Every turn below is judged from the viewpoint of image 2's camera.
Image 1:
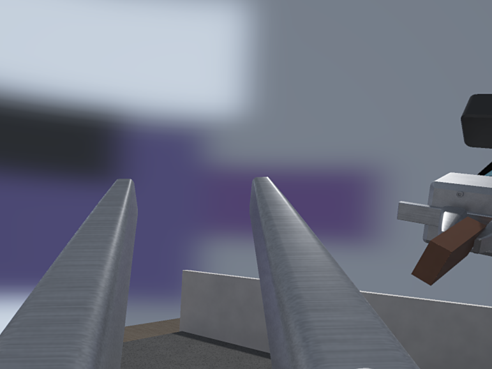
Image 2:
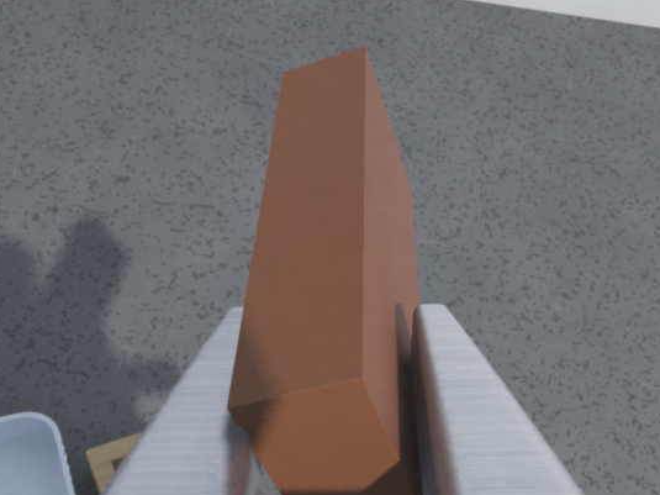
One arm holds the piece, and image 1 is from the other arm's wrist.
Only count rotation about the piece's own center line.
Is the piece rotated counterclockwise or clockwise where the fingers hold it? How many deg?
Counterclockwise, 18.4°

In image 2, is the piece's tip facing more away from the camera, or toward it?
Away

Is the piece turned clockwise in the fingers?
No

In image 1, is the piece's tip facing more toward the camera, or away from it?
Toward
